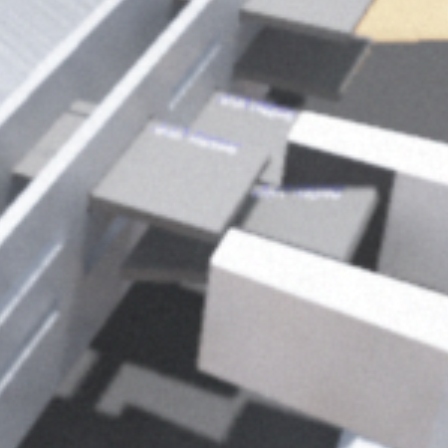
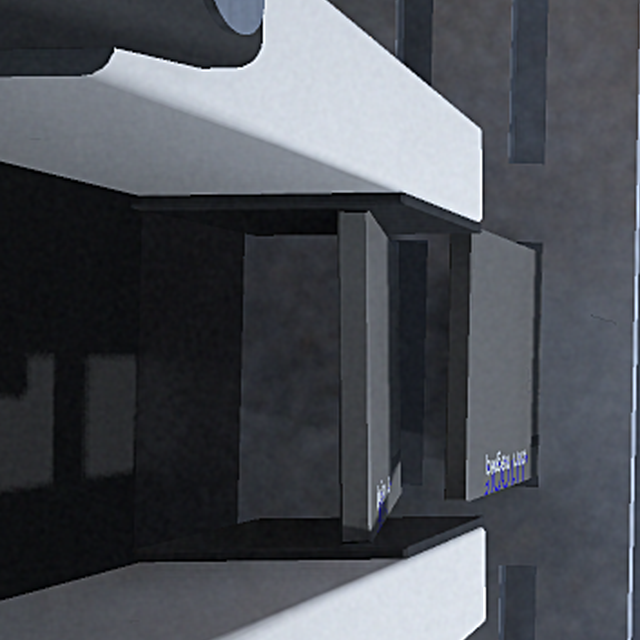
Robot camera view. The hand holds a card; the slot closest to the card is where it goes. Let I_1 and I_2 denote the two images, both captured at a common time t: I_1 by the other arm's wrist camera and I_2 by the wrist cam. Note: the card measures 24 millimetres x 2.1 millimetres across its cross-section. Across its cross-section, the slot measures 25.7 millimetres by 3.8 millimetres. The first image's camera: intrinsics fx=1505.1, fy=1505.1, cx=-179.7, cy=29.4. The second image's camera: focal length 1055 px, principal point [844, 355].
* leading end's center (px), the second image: [388, 373]
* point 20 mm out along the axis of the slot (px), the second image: [314, 360]
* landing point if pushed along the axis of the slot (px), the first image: [119, 222]
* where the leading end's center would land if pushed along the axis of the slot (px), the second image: [408, 373]
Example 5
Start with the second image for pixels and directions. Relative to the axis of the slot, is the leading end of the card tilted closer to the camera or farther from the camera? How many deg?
farther, 18°
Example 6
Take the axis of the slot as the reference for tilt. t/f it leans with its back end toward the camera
true
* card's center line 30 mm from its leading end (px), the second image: [357, 376]
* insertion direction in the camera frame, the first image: [-0.85, -0.23, 0.48]
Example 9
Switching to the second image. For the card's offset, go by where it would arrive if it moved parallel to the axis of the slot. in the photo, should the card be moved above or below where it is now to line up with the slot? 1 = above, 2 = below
1
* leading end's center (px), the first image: [149, 231]
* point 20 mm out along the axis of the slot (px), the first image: [242, 265]
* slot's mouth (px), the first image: [116, 226]
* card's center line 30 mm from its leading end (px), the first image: [343, 235]
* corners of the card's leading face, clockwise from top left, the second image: [376, 254], [399, 254], [401, 492], [378, 494]
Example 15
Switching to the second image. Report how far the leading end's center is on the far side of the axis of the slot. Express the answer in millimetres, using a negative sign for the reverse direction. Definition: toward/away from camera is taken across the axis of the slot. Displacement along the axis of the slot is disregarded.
-0.2
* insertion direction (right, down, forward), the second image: [-0.02, 0.01, 1.00]
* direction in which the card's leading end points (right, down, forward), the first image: [-0.79, 0.06, 0.61]
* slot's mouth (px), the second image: [406, 362]
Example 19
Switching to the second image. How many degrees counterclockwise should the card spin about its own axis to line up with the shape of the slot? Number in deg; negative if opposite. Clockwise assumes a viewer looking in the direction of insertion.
-2
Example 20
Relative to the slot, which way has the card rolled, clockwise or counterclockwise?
counterclockwise
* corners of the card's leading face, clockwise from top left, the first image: [174, 185], [178, 197], [121, 280], [118, 268]
